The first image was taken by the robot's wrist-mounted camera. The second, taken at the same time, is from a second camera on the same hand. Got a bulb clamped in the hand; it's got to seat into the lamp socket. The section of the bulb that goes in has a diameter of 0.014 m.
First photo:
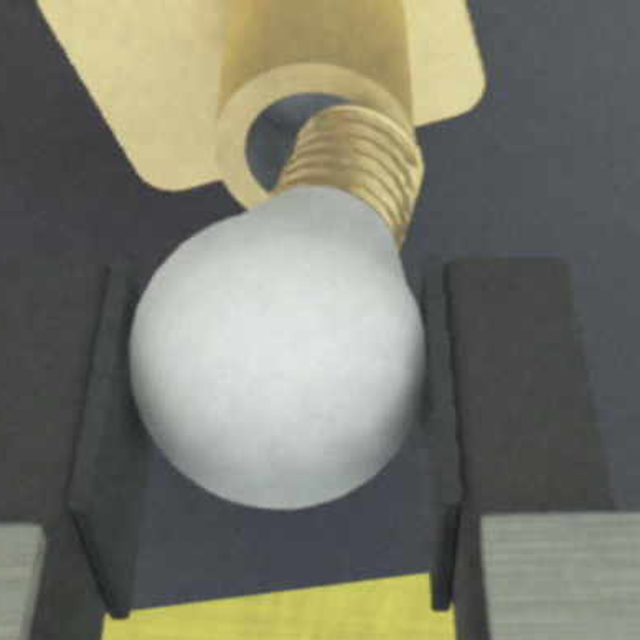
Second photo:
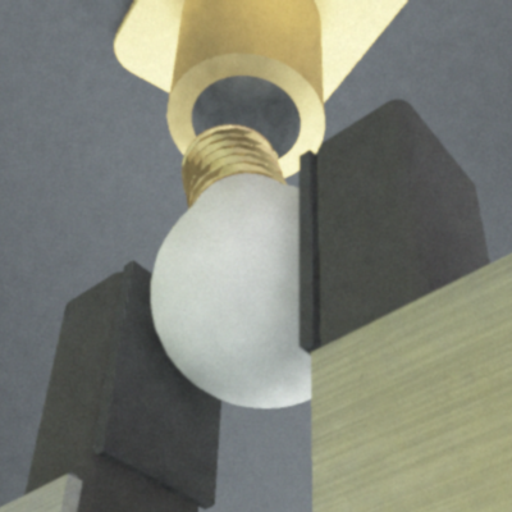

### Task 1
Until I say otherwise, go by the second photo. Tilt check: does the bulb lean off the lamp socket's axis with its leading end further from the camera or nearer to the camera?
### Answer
Further
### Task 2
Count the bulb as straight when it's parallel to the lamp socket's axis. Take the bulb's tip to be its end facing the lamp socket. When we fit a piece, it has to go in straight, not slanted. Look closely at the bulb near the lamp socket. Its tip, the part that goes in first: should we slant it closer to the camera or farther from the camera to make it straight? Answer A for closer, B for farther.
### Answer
A
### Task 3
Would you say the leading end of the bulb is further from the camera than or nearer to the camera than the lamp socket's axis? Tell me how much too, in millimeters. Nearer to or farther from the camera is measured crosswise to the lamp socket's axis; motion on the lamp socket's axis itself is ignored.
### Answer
Further, 5 mm
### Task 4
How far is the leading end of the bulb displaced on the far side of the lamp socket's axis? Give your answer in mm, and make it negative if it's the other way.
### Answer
+5
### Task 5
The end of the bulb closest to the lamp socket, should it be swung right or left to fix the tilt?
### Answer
It should be swung right.
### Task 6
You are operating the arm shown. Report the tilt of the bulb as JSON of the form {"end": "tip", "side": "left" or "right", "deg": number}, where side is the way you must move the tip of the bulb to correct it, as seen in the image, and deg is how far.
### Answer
{"end": "tip", "side": "right", "deg": 10.2}
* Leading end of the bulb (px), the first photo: (361, 158)
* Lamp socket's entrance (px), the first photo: (315, 154)
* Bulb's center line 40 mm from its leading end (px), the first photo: (247, 445)
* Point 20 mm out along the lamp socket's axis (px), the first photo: (313, 280)
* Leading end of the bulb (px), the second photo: (229, 167)
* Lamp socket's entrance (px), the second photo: (246, 123)
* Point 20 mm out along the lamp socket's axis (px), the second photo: (241, 221)
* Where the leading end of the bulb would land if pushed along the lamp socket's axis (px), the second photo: (230, 150)
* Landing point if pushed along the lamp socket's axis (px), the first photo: (360, 137)
